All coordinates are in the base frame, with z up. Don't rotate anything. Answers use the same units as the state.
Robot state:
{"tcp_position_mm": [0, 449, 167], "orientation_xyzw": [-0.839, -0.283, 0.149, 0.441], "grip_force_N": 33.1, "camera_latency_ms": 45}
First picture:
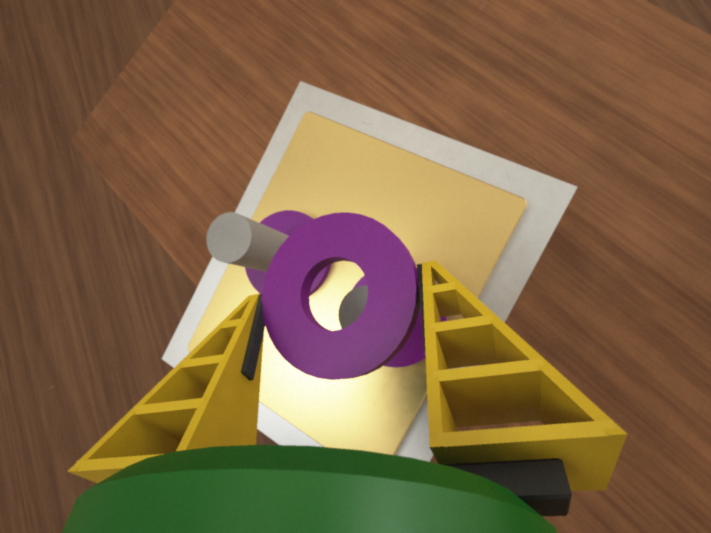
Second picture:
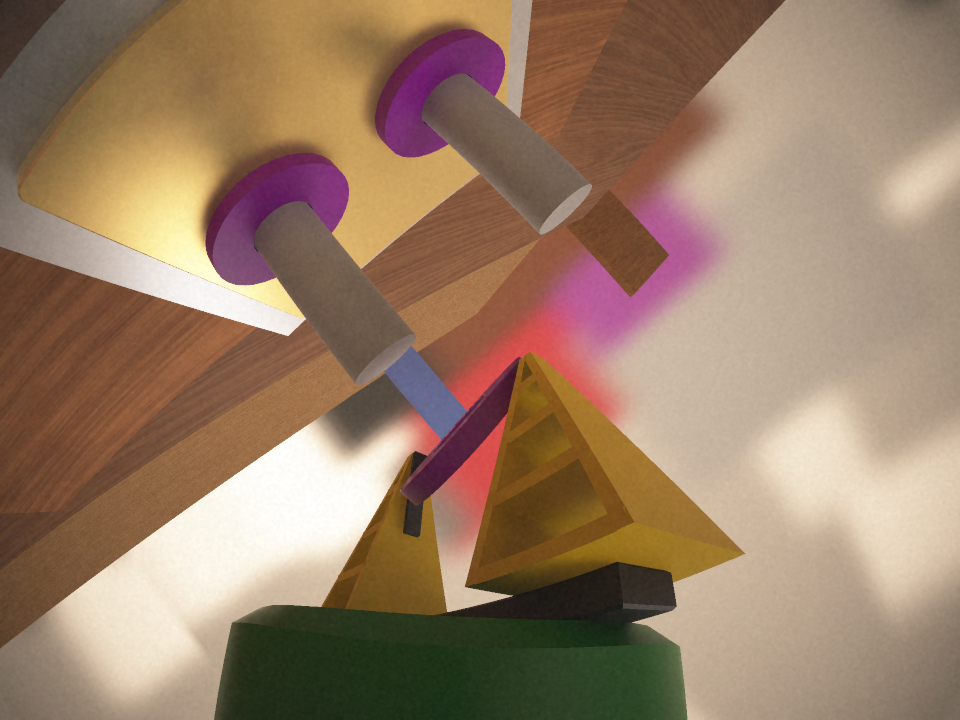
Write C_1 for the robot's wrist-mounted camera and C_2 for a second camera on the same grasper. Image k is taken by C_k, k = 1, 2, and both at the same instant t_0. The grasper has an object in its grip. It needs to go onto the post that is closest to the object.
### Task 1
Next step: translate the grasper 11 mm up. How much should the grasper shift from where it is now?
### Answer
[0, 0, 11]

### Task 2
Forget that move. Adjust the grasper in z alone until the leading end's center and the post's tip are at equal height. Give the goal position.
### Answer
[0, 449, 143]
